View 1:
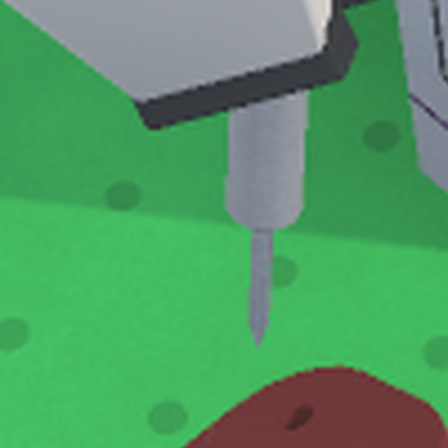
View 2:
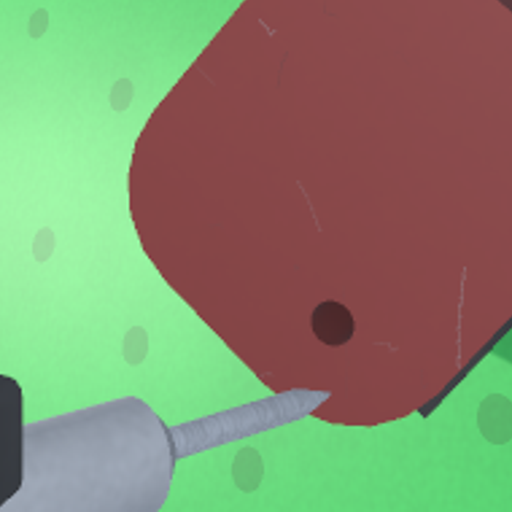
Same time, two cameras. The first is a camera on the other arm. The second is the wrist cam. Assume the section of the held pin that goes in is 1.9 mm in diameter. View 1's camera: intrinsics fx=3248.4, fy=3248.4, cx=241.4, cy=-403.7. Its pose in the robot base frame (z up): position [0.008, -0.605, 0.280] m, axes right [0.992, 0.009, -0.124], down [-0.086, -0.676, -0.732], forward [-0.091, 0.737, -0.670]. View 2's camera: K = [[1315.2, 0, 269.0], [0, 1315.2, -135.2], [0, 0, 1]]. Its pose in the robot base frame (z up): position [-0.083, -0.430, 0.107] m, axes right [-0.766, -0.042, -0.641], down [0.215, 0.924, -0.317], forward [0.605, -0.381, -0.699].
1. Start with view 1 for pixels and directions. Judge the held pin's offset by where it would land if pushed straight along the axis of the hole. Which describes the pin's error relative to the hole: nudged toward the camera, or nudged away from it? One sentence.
It's nudged away from the camera.
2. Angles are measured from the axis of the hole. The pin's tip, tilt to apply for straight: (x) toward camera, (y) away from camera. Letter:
x
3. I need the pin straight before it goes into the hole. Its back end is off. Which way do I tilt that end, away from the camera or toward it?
Away from the camera.
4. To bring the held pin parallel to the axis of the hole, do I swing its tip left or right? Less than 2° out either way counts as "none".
right
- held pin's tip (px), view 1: [257, 346]
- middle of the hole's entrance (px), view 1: [297, 417]
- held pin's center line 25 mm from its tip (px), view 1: [267, 129]
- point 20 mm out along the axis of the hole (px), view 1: [205, 241]
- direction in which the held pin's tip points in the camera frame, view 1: [-0.03, 0.88, 0.48]
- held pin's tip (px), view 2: [328, 394]
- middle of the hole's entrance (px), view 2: [332, 323]
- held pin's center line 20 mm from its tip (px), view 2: [87, 470]
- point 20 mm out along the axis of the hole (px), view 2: [236, 433]
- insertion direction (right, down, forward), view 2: [0.33, 0.00, 0.94]
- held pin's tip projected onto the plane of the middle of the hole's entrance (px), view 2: [354, 359]
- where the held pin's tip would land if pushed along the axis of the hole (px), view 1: [287, 404]
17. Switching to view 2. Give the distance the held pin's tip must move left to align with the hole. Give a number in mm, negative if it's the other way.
+2
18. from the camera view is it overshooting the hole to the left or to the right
to the right
